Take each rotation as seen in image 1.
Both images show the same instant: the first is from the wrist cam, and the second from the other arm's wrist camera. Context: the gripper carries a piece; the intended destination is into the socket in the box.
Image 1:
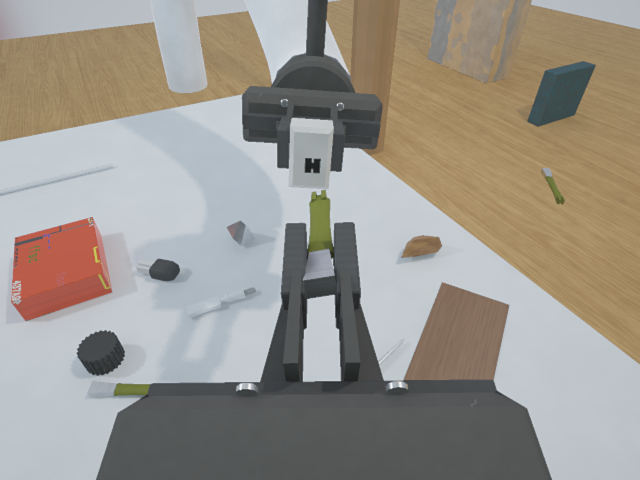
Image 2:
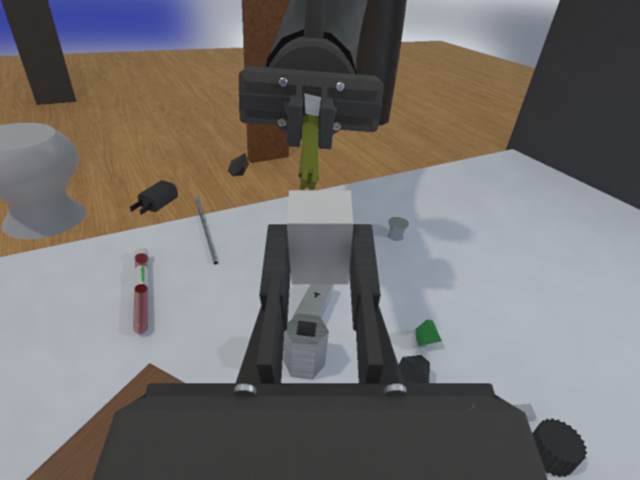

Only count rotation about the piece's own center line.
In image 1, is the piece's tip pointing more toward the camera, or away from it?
away

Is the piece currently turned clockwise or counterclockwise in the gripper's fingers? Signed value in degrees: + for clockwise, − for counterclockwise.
-10
